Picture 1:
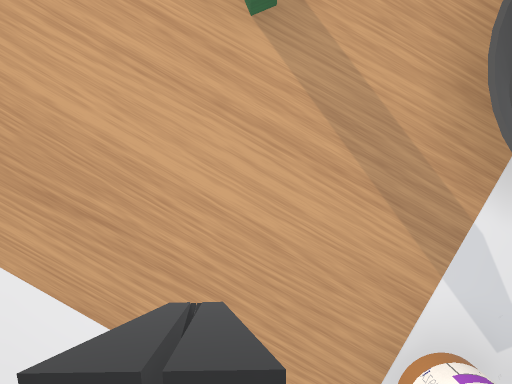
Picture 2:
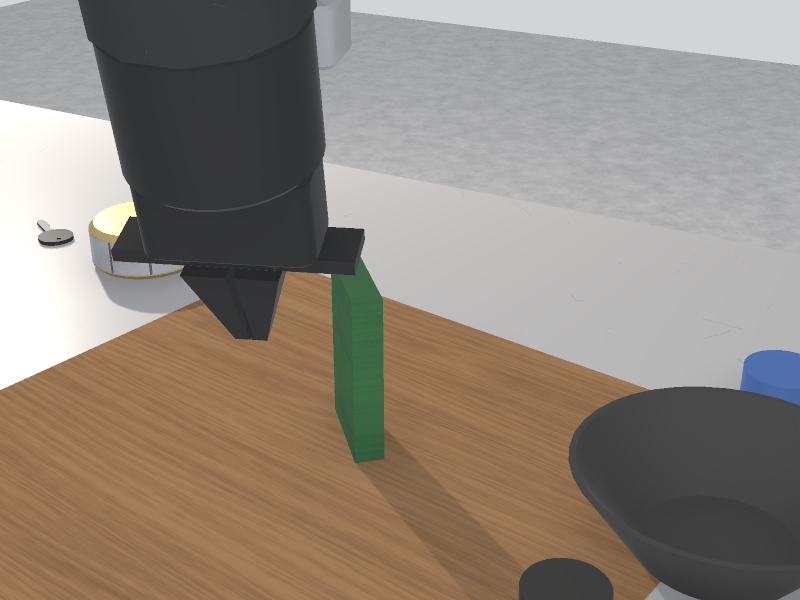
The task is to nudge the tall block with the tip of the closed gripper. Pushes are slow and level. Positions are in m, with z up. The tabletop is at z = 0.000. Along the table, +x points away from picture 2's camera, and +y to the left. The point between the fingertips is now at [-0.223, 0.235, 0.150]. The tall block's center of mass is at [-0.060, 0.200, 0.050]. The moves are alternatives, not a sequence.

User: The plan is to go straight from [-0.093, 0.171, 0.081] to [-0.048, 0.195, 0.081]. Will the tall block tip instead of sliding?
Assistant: Yes.

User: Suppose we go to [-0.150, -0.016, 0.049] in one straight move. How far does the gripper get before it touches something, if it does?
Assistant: All the way

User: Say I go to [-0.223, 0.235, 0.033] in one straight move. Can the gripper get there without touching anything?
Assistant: Yes.

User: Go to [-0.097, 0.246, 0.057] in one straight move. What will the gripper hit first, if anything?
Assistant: Nothing
